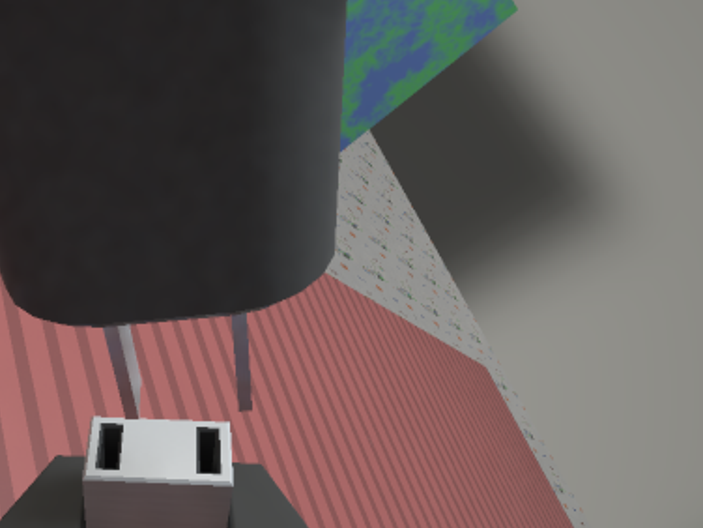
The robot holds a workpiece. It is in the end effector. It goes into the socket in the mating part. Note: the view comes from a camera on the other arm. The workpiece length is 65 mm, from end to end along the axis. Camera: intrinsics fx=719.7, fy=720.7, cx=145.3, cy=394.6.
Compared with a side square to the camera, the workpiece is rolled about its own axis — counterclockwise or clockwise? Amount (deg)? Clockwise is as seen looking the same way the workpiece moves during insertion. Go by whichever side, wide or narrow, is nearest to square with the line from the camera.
6° clockwise
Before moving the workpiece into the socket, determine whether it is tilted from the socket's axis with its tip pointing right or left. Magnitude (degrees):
9° right
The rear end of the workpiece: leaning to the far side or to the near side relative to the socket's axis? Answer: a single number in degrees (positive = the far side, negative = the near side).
-2
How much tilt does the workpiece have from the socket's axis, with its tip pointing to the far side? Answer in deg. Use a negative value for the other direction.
2
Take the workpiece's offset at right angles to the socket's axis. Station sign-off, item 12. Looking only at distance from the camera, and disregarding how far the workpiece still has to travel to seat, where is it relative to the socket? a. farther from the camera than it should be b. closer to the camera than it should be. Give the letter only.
b
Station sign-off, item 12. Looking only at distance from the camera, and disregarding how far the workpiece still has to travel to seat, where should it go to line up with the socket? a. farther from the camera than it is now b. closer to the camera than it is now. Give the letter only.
a
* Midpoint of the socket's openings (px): [159, 447]
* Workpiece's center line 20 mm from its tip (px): [166, 253]
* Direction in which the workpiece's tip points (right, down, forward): [0.15, 0.69, 0.71]
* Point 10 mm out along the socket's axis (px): [161, 392]
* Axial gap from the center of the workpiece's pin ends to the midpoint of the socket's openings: 11.5 mm
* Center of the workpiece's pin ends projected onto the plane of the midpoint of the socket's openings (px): [183, 461]
